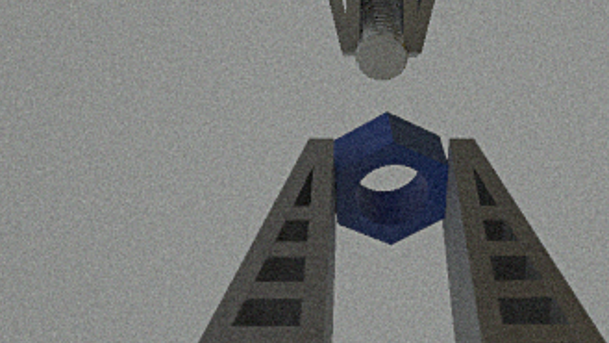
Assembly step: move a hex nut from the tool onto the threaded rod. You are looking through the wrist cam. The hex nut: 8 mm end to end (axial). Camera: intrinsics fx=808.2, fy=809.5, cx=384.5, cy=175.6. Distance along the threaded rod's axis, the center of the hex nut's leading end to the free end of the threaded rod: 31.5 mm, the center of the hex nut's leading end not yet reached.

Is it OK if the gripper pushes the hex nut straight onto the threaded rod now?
Not yet. Tilt the hex nut's rear end 5° left and 2° farther from the camera, pivoting on its leading end. Then slide it straight on.
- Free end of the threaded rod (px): (381, 58)
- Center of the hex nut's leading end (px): (385, 162)
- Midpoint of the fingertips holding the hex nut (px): (390, 182)
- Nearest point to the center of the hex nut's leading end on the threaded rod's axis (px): (386, 162)
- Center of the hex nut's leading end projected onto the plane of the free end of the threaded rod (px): (381, 59)
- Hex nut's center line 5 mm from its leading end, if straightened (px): (386, 183)
